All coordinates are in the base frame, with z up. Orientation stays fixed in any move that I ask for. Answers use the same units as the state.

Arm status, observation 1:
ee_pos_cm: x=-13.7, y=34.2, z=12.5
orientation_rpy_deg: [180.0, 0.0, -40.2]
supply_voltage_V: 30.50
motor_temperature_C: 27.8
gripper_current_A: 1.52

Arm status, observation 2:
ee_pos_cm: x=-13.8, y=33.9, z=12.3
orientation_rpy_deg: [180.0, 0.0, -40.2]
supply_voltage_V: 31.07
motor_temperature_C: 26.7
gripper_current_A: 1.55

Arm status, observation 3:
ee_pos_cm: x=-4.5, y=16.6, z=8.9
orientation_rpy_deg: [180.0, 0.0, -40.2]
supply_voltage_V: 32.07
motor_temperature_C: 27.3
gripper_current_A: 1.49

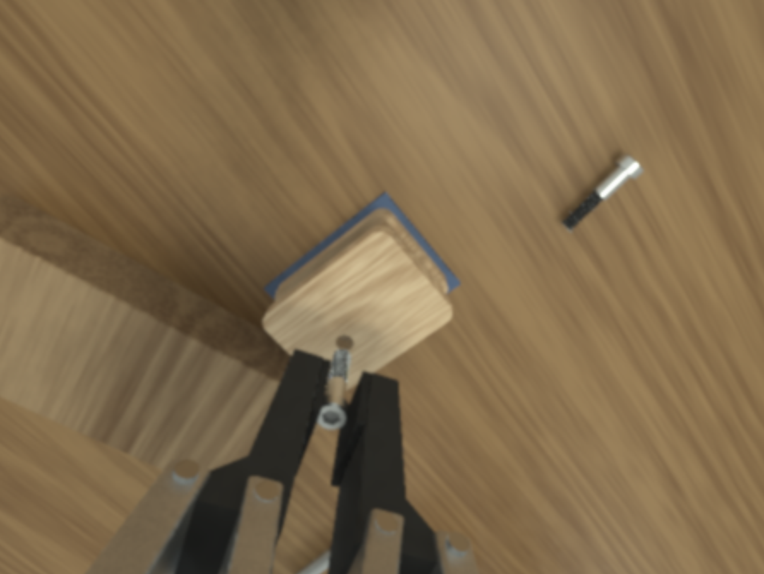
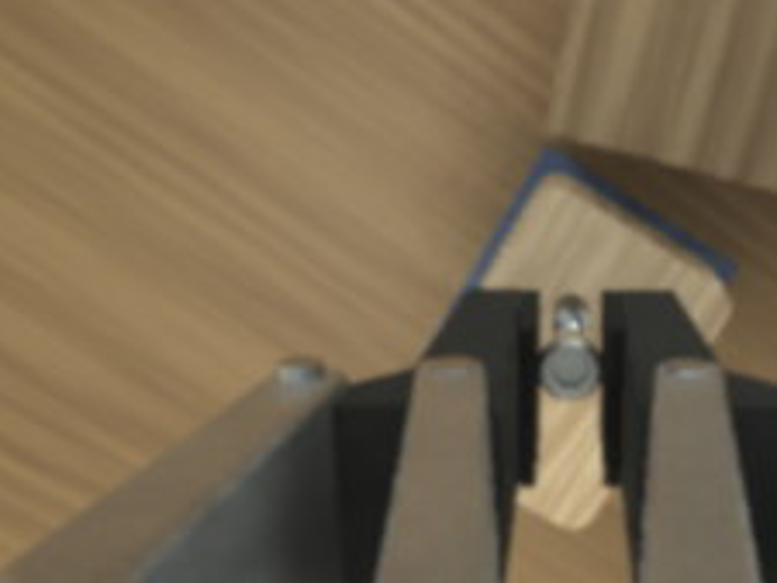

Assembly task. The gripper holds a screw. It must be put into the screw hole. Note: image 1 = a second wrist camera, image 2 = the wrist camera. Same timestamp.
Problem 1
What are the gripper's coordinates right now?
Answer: x=-4.5, y=16.6, z=8.9

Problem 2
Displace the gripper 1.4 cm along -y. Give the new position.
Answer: x=-4.5, y=15.2, z=8.9

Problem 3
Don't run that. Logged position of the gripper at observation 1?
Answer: x=-13.7, y=34.2, z=12.5
